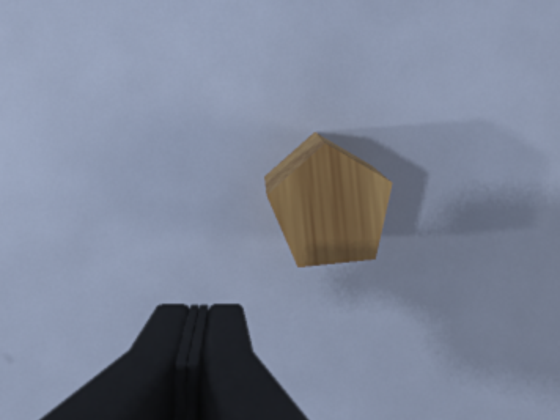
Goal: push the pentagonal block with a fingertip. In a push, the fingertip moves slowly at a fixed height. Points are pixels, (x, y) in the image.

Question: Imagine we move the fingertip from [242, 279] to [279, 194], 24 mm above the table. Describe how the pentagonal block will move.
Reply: It slides, and turns clockwise by about 25° (seen from above).
